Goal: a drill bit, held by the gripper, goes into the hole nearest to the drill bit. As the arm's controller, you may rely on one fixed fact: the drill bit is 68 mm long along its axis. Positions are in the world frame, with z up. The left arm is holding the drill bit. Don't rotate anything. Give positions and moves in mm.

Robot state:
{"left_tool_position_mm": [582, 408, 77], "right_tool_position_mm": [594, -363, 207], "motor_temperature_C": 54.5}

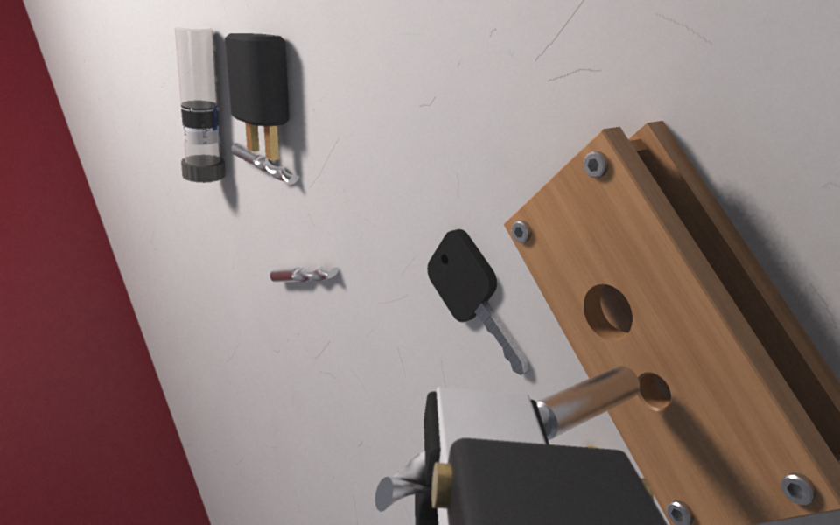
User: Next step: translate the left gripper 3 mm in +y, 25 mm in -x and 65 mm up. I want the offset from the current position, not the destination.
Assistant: [-25, 3, 65]
